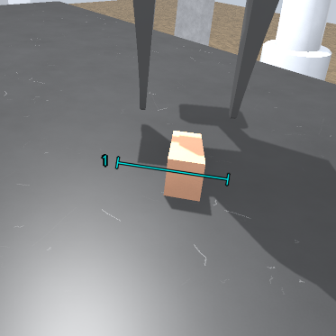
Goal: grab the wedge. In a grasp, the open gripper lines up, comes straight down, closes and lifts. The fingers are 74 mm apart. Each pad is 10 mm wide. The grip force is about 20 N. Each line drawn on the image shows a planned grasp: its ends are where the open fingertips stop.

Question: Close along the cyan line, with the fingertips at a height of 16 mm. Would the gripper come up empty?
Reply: No.
